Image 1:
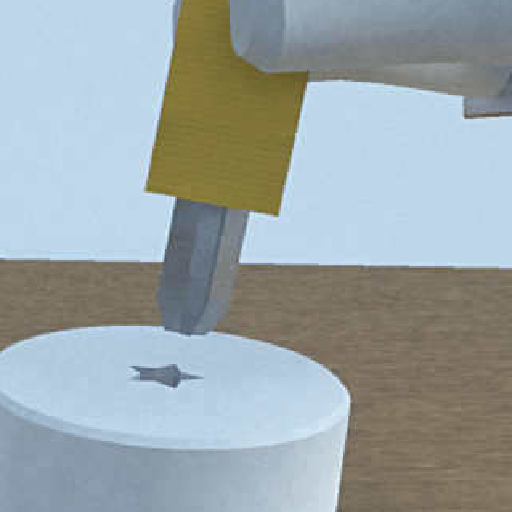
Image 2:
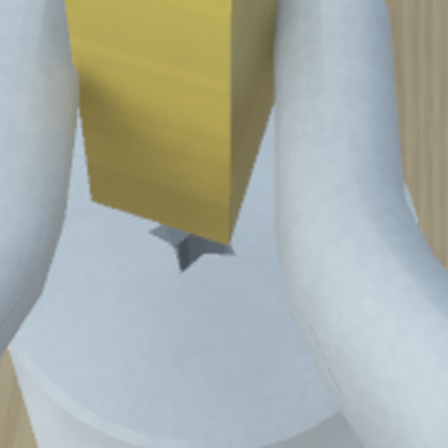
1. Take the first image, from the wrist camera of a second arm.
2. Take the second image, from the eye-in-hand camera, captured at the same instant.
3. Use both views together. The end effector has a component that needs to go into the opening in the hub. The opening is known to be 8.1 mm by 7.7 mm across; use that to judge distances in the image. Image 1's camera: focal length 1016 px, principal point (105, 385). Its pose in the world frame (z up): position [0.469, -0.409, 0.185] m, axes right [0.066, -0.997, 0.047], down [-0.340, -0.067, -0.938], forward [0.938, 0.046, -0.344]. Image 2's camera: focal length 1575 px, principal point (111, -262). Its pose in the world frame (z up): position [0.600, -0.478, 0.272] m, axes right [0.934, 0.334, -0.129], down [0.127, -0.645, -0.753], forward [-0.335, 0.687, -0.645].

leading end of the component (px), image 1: (182, 331)
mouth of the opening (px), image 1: (162, 375)
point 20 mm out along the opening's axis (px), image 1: (176, 175)
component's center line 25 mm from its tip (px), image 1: (235, 75)
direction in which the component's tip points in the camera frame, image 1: [-0.18, 0.96, 0.23]
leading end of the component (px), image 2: (187, 218)
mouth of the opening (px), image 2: (195, 230)
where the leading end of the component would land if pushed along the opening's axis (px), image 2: (191, 248)
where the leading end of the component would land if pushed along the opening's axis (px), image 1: (179, 375)

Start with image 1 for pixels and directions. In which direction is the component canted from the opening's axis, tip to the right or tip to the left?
left

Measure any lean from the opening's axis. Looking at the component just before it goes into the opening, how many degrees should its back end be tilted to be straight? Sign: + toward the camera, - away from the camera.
+6°

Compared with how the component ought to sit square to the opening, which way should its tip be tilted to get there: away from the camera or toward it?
Away from the camera

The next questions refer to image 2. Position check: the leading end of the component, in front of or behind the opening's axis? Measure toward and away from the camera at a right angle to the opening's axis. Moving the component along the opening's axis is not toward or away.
in front
